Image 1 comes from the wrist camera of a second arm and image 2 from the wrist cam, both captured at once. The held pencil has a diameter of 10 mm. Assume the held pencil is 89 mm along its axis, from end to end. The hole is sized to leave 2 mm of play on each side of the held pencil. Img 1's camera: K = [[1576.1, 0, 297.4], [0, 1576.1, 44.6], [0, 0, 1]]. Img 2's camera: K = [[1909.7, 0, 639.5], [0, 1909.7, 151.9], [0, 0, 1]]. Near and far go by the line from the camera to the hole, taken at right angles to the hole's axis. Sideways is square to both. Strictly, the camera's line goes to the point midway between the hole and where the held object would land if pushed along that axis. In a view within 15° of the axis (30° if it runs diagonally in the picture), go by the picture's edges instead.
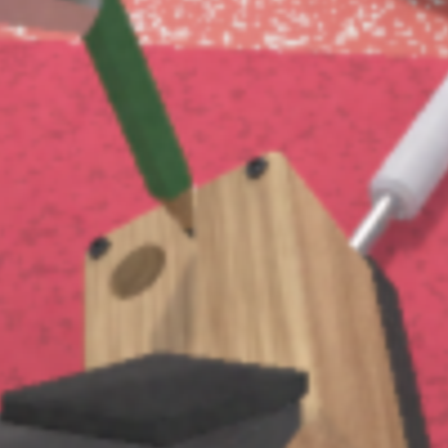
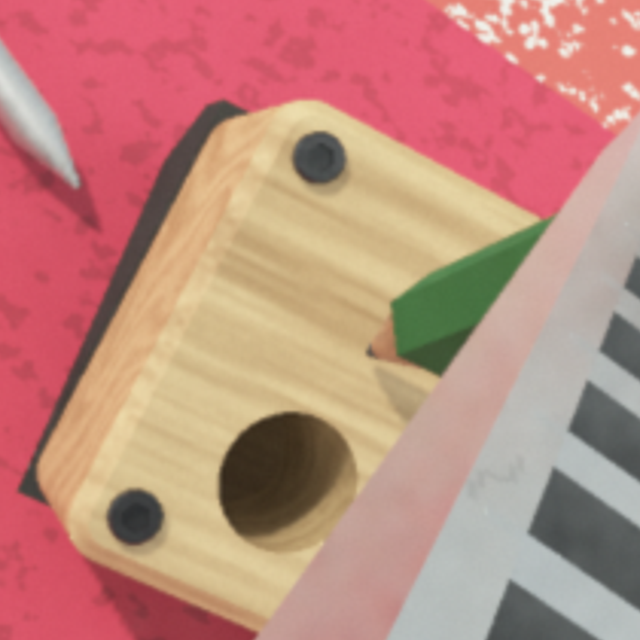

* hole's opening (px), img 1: (137, 271)
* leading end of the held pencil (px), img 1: (193, 237)
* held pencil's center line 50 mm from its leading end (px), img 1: (116, 53)
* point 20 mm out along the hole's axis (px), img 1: (81, 211)
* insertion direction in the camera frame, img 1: [0.49, 0.68, 0.55]
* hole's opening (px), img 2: (288, 482)
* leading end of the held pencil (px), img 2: (370, 352)
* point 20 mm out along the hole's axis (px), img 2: (332, 511)
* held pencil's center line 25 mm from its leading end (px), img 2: (479, 307)
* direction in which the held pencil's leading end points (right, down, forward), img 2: [-0.50, 0.25, 0.83]
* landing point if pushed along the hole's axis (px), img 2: (365, 351)
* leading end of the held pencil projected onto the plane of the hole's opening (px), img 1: (198, 244)
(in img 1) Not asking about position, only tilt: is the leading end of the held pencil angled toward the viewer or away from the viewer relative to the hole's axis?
away
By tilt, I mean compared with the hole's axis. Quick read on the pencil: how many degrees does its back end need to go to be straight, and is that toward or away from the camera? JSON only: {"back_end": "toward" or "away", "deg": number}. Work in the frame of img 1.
{"back_end": "away", "deg": 9.0}
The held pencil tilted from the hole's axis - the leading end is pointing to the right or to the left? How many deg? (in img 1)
left, 12.9°
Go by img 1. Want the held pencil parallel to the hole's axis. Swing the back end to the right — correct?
no
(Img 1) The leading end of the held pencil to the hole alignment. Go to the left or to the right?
left
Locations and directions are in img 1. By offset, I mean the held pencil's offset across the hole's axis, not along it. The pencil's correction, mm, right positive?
-12.9 mm
